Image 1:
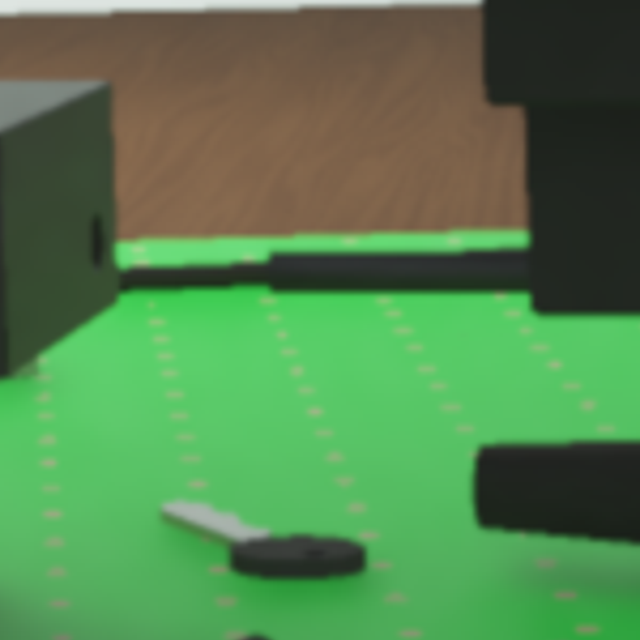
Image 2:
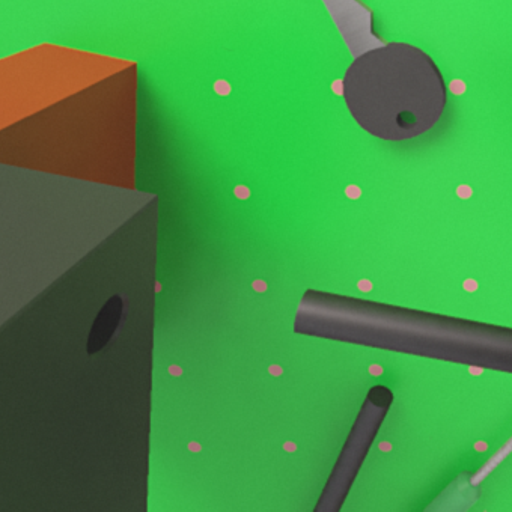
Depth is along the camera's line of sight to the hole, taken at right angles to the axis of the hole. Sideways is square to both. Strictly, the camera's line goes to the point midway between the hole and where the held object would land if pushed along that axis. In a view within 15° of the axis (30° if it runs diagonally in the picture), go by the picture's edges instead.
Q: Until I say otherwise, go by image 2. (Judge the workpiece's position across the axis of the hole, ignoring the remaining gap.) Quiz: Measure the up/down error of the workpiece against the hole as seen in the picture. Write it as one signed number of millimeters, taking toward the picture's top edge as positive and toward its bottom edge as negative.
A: +6.3 mm
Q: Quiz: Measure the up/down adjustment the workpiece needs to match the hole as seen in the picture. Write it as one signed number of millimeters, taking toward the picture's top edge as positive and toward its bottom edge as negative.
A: -6.3 mm
